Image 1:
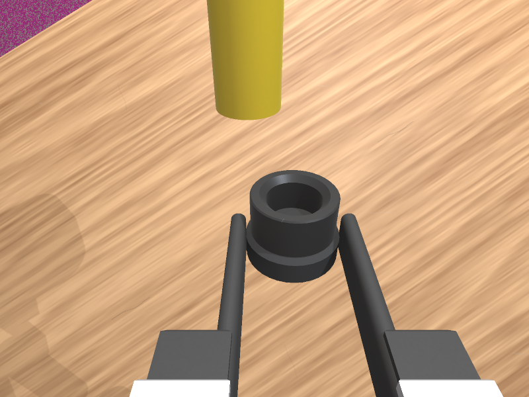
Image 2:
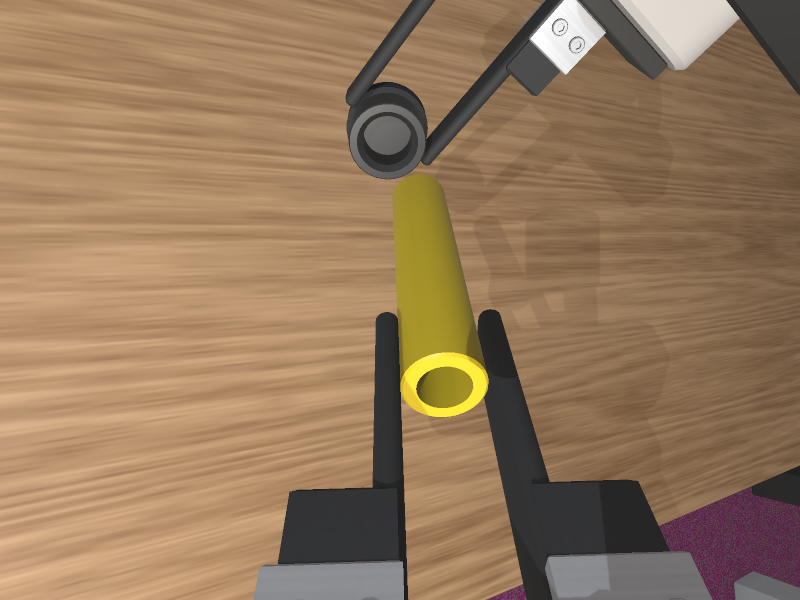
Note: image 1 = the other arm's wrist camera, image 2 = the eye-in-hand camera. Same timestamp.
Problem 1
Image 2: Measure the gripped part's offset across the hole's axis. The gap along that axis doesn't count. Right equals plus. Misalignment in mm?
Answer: 8.6 mm

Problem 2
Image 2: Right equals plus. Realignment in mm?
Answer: -8.6 mm

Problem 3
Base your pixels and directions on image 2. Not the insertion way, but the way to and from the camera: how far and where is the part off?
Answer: 9.6 mm too far from the camera

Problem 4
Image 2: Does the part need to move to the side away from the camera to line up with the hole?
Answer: No
